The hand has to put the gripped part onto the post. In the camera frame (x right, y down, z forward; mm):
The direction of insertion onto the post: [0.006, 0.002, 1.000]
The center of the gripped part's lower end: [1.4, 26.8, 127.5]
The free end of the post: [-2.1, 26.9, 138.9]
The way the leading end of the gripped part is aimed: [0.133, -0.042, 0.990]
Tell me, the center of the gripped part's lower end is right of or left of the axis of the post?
Right
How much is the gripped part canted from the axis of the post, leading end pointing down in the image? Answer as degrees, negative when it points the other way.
-2.5
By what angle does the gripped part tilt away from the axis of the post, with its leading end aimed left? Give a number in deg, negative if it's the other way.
-7.3
